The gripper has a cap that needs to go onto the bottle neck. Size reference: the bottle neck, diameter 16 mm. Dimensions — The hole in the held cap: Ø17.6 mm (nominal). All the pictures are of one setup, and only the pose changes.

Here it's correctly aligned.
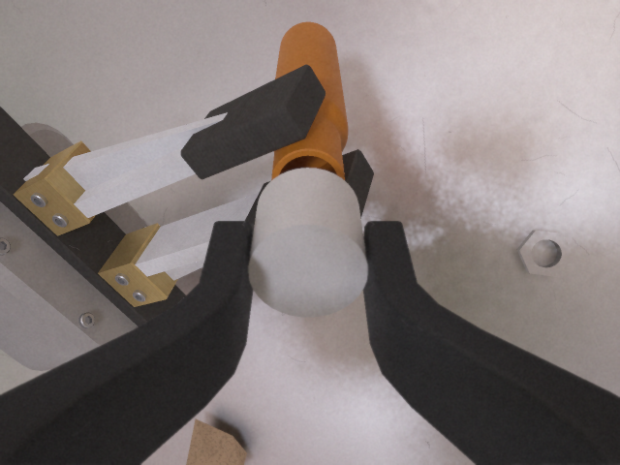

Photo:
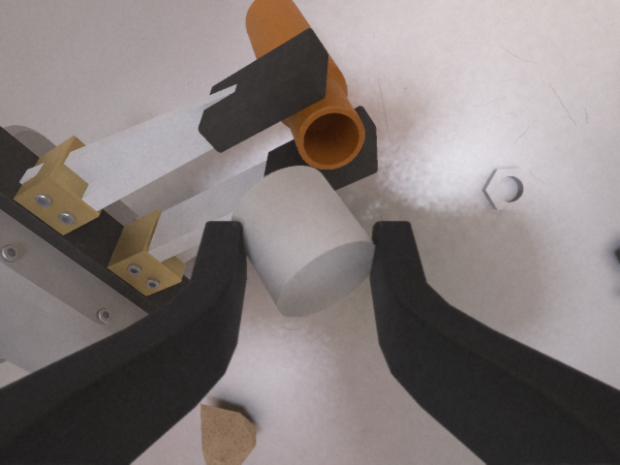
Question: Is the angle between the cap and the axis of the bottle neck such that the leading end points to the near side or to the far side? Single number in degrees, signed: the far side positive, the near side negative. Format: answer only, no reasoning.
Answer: -21
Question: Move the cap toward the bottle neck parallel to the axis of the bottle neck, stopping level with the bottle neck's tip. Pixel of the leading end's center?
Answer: (263, 149)
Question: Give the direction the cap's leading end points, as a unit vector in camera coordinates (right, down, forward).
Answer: [-0.48, -0.72, 0.49]

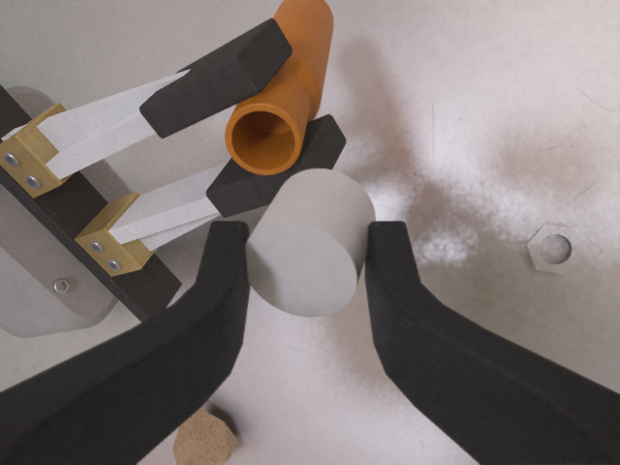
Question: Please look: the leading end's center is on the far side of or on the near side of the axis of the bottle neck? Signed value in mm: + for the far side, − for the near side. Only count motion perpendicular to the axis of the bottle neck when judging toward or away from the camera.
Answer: 7.4
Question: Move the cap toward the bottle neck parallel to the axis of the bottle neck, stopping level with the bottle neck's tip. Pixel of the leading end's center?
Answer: (327, 188)
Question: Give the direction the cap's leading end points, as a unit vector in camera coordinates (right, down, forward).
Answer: [0.26, -0.56, 0.79]

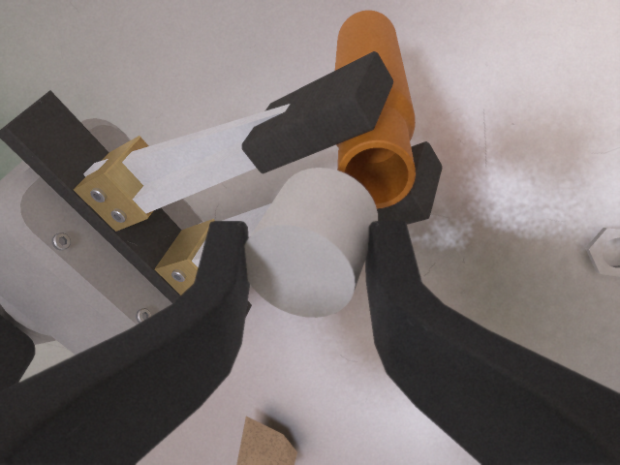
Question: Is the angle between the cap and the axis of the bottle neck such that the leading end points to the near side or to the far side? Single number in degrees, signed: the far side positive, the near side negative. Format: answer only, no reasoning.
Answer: -1
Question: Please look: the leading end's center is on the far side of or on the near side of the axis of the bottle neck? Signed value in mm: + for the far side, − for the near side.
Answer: 3.4
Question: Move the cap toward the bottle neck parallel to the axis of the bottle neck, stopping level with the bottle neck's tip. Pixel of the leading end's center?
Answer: (329, 191)
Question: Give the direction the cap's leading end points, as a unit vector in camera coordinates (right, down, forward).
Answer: [0.30, -0.59, 0.75]

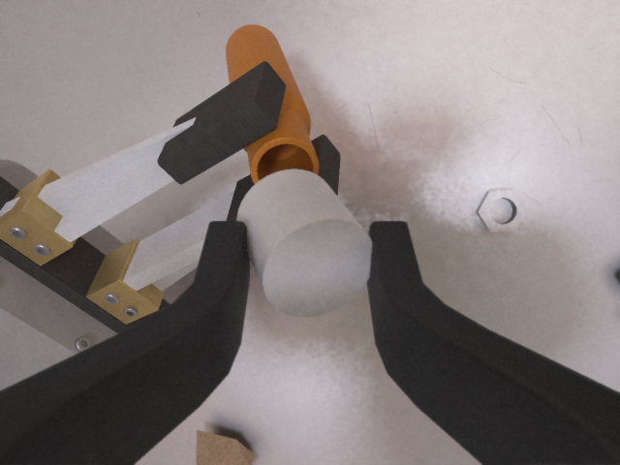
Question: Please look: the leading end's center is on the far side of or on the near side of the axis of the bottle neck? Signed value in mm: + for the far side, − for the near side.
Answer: -1.2
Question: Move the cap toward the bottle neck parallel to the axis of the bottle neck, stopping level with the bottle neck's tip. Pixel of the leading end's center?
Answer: (275, 168)
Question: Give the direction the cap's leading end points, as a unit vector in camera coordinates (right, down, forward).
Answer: [-0.33, -0.53, 0.78]

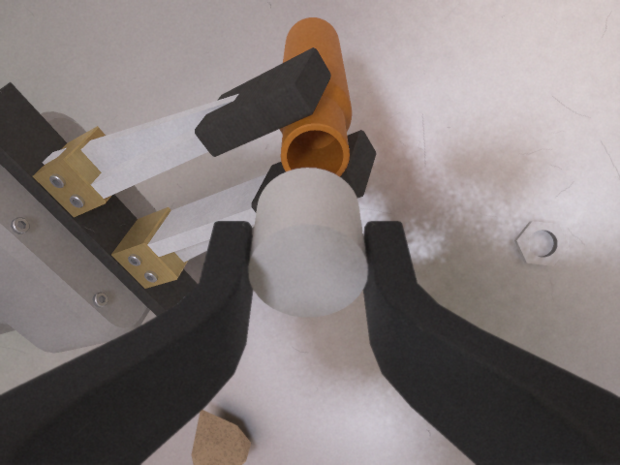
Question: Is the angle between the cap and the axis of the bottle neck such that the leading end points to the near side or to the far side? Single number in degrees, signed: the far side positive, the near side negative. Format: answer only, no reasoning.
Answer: -1
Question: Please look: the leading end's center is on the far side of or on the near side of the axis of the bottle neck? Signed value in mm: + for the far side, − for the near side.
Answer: 1.5
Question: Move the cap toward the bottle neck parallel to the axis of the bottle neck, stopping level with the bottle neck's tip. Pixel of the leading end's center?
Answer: (308, 162)
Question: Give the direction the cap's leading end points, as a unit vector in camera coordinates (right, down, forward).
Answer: [0.00, -0.59, 0.81]

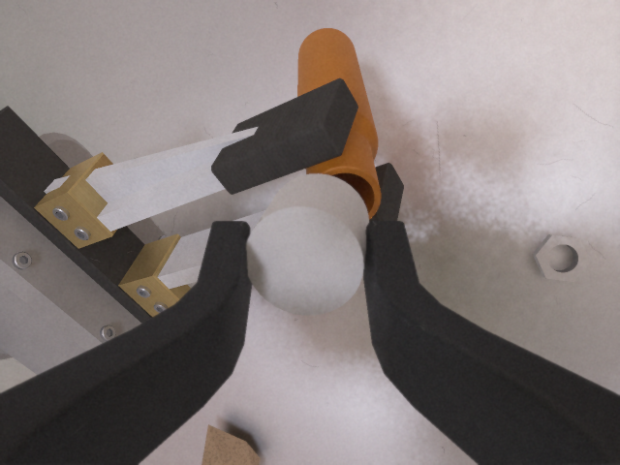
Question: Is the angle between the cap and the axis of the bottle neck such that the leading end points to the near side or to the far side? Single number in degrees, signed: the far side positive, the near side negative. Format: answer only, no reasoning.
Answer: 14
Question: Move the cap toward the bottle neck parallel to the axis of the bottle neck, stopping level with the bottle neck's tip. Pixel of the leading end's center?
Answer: (317, 200)
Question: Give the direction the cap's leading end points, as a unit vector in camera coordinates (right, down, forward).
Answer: [0.15, -0.39, 0.91]

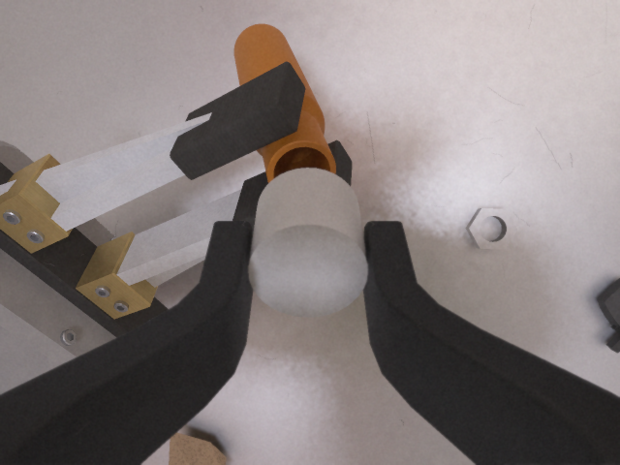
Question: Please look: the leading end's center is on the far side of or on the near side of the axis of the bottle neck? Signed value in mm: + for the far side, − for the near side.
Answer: -1.3
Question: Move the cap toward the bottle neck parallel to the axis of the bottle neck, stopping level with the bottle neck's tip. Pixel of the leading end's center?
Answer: (294, 170)
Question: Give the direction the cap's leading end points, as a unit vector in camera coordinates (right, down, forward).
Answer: [0.00, -0.59, 0.81]
